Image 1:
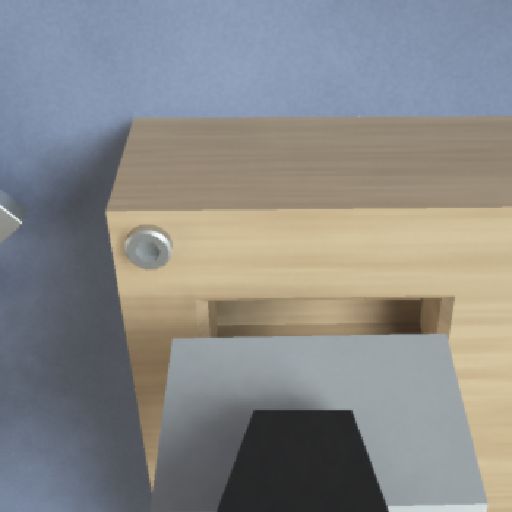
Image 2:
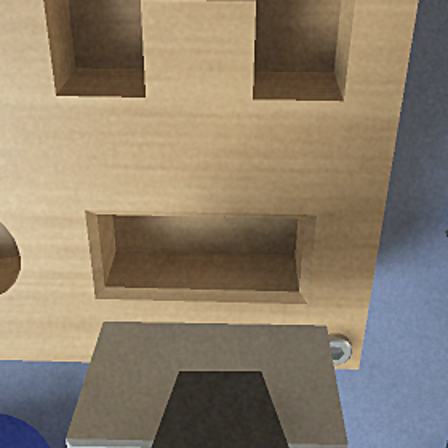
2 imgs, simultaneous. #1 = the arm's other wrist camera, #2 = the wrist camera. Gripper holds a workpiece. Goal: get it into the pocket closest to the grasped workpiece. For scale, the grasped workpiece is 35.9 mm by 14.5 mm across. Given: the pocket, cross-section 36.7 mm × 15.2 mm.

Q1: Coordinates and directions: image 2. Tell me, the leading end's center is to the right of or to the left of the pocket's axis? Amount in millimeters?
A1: right, 3.9 mm
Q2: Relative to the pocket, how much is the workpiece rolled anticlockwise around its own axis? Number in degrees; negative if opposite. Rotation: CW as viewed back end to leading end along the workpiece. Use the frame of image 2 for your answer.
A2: 0
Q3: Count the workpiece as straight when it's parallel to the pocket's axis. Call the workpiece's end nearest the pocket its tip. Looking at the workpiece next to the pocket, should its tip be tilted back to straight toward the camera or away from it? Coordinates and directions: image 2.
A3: Its tip should be tilted back toward the camera.
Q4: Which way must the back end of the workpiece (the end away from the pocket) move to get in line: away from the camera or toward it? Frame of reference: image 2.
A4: Away from the camera
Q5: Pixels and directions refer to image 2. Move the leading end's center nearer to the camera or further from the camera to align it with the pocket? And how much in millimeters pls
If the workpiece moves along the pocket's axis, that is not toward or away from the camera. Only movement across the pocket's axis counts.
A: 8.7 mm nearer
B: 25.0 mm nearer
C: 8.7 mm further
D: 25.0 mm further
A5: A
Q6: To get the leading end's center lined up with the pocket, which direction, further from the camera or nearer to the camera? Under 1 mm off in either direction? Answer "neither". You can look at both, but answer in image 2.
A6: nearer
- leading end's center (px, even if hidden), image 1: (309, 372)
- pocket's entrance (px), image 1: (324, 344)
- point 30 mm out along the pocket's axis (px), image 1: (336, 486)
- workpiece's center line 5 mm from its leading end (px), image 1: (310, 398)
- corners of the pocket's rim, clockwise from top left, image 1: (206, 307), (443, 304), (432, 378), (213, 381)
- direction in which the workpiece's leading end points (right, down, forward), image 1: [-0.03, -0.67, 0.74]
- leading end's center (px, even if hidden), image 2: (214, 357)
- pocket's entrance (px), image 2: (200, 258)
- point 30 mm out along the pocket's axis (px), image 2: (189, 364)
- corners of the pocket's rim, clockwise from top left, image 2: (95, 218), (306, 223), (299, 296), (103, 291)
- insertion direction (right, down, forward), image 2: [0.03, -0.58, 0.81]
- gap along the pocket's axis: 17.1 mm
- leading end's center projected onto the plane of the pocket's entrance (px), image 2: (218, 300)
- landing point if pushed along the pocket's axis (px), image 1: (305, 299)
